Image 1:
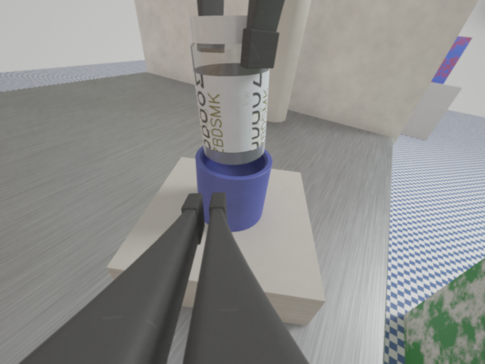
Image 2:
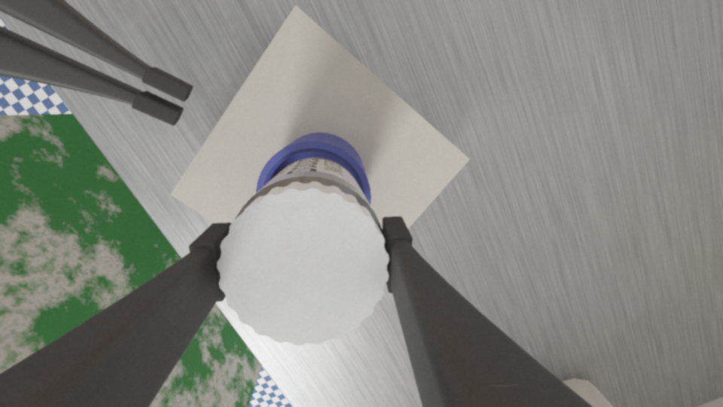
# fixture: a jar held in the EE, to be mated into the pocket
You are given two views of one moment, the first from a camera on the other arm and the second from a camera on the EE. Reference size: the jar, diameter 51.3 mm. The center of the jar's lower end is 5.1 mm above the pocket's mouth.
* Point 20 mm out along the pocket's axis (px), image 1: (235, 135)
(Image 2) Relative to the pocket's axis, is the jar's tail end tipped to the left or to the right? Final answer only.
Right
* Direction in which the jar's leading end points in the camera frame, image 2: [-0.11, -0.22, 0.97]
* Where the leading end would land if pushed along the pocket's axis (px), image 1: (234, 155)
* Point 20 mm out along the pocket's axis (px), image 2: (310, 210)
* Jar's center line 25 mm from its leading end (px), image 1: (233, 122)
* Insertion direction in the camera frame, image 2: [-0.05, -0.30, 0.95]
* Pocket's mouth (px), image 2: (314, 199)
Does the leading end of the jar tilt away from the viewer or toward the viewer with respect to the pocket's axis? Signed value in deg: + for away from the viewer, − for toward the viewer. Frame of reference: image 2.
5
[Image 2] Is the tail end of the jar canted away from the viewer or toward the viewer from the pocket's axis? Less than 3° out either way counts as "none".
Toward
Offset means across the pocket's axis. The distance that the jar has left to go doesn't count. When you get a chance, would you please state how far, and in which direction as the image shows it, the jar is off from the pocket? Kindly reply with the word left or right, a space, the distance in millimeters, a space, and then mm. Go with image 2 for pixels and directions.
right 2 mm
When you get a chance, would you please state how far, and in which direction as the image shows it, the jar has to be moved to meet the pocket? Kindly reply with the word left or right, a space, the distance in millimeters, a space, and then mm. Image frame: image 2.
left 2 mm
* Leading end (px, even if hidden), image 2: (316, 202)
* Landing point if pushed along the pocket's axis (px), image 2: (316, 200)
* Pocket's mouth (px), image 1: (234, 156)
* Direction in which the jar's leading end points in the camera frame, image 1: [0.01, 0.79, 0.61]
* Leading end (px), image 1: (234, 150)
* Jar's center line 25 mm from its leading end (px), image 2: (314, 213)
